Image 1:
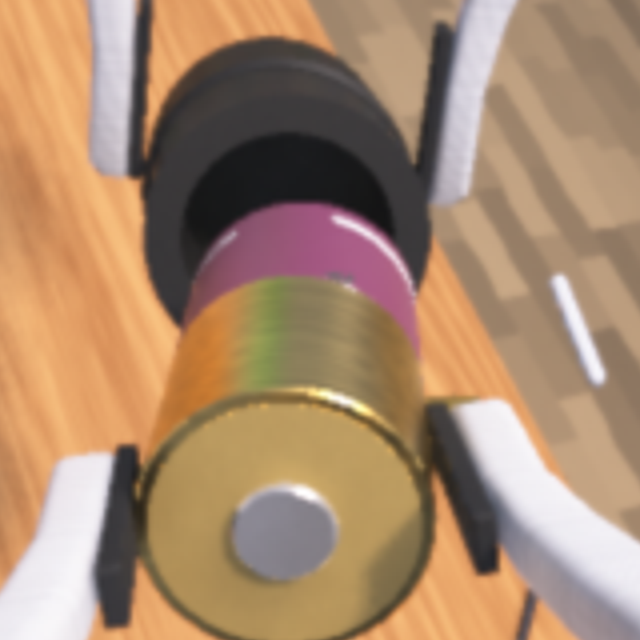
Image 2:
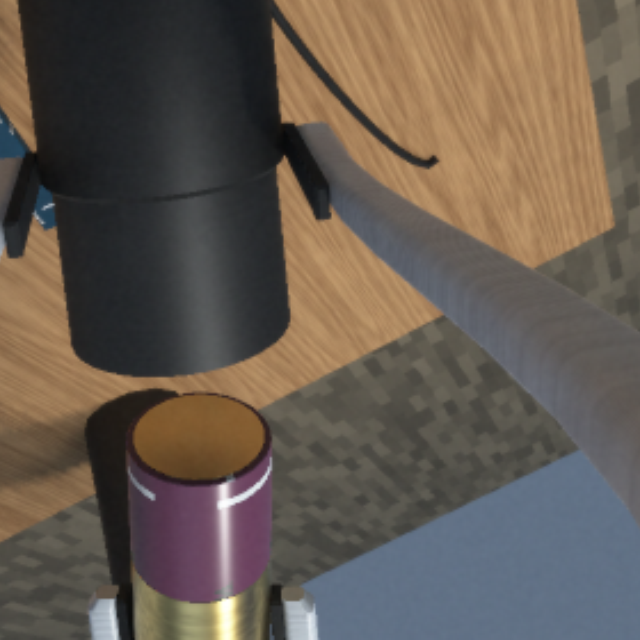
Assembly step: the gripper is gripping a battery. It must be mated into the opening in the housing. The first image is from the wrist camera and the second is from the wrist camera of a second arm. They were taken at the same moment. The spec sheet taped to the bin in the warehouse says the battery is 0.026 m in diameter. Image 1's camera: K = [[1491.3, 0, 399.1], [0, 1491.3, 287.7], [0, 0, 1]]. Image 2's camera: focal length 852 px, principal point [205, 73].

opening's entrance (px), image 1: [288, 238]
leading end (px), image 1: [304, 308]
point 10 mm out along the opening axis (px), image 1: [292, 257]
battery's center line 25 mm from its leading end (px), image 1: [296, 401]
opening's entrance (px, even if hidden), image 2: [181, 324]
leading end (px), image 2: [198, 433]
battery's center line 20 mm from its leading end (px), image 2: [200, 528]
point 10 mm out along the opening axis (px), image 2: [187, 379]
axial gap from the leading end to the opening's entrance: 22.1 mm
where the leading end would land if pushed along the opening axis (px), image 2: [185, 316]
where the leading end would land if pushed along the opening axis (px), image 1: [294, 262]
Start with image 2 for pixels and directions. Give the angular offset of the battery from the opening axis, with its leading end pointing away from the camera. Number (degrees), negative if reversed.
-7
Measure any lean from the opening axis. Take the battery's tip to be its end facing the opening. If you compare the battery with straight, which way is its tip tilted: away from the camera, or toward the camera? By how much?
Toward the camera, 7 degrees
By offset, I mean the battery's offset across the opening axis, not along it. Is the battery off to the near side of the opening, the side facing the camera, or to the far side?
far
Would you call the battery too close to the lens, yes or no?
No
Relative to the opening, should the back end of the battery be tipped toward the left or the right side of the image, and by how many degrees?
Toward the right side, 5 degrees
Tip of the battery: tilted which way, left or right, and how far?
5° to the right
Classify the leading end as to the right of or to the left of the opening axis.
right
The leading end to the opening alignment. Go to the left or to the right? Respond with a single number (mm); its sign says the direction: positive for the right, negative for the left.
-1.0
